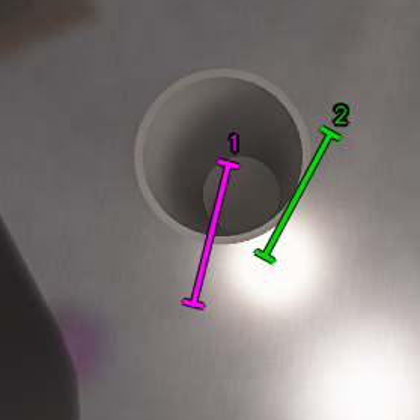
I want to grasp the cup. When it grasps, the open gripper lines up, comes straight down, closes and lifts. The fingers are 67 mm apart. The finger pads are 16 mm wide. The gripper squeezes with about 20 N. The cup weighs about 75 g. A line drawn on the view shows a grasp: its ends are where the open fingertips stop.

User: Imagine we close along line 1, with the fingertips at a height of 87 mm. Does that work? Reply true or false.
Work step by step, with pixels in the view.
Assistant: Open fingertips: (193, 303) and (228, 164)
Way in: clear.
The fingers overlap it by 25 mm from their tips.
Width at the pads: 6 mm
Once gripped, the pads press on it about 5° from head-on.
Weight: about 75 g
Center of mass: (234, 180), 34 mm horizontally from the middle of where it's gripped
The pads can hold that.
Answer: true
